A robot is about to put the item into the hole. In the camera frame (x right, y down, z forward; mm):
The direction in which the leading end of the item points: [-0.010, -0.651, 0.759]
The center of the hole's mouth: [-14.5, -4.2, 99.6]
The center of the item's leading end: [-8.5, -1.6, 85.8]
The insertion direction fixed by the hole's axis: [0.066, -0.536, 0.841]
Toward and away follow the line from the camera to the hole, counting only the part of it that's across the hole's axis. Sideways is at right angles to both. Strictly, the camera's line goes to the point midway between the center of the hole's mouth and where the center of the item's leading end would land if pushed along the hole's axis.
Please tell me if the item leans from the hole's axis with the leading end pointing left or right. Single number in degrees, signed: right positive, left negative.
-7

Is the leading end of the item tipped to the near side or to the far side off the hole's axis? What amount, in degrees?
6 deg to the near side

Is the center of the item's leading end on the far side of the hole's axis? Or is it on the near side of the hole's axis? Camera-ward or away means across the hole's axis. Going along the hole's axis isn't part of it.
Near side

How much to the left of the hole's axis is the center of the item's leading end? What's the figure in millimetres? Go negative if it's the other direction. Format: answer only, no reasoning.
-4.7
